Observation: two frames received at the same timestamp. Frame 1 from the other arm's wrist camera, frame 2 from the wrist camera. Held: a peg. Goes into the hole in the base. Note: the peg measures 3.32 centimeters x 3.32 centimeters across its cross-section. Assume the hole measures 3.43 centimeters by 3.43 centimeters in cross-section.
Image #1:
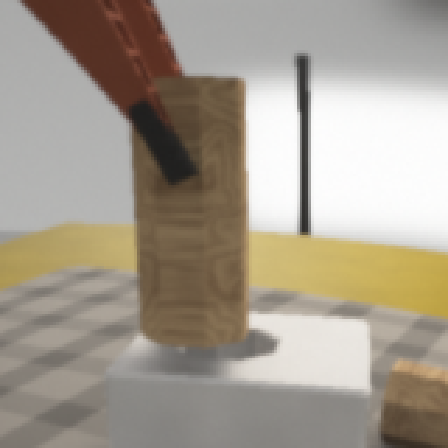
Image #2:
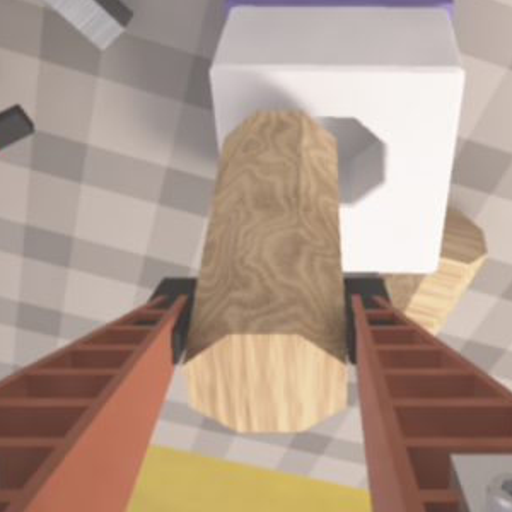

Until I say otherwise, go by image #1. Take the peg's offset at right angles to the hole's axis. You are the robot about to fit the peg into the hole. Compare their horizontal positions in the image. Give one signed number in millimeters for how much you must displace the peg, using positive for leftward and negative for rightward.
-10.6 mm

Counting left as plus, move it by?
-10.6 mm

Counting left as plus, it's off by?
10.6 mm

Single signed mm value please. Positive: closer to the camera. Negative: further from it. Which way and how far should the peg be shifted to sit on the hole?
-13.2

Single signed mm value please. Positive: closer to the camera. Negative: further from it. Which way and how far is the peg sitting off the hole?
13.2

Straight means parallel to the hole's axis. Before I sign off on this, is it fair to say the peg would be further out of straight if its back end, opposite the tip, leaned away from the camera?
Yes
